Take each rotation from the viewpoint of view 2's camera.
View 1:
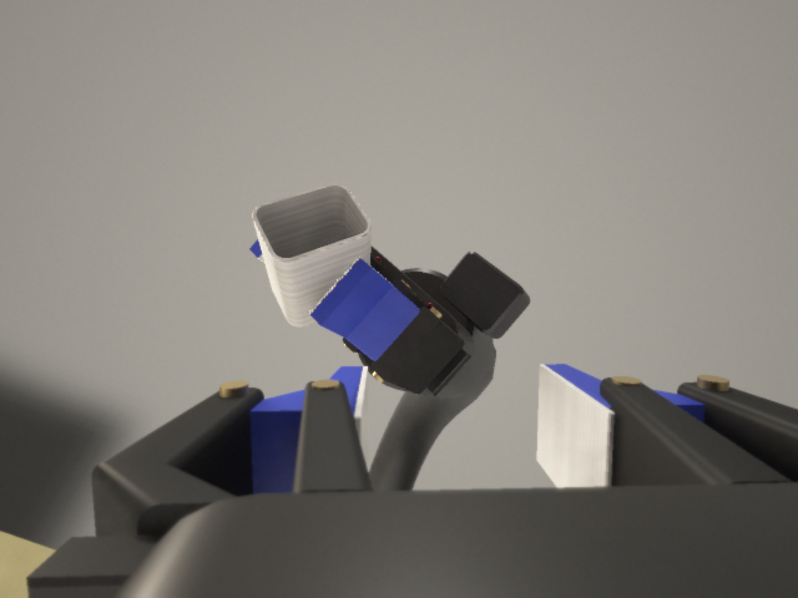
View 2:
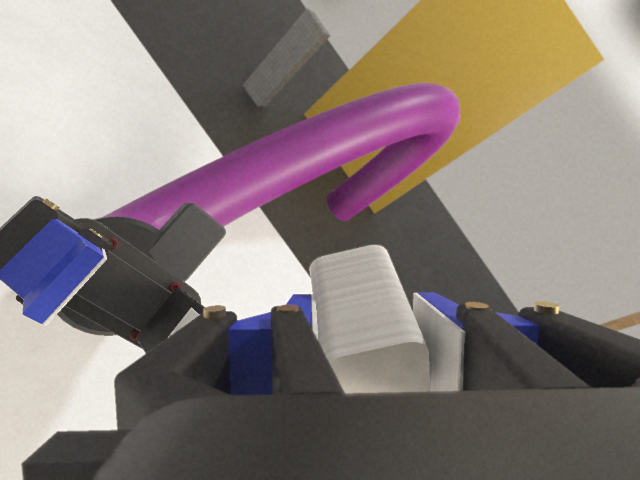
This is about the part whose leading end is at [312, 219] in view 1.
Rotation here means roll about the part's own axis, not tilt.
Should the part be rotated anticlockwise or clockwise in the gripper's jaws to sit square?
Clockwise
